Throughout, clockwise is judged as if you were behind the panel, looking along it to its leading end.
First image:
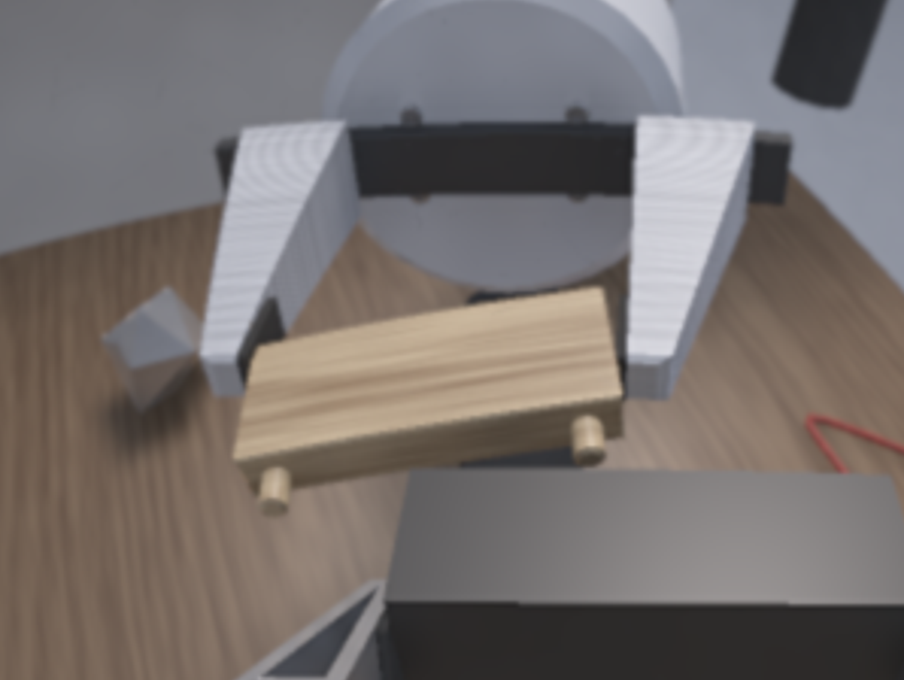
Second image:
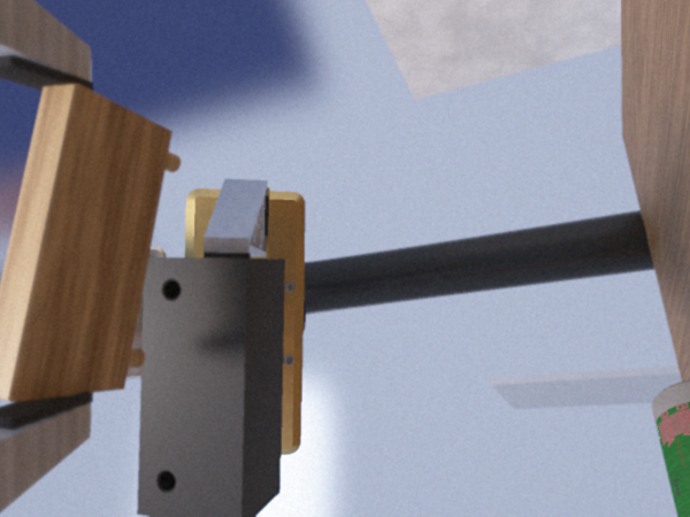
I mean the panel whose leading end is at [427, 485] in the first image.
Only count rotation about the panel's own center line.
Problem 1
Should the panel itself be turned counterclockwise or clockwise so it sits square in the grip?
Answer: counterclockwise
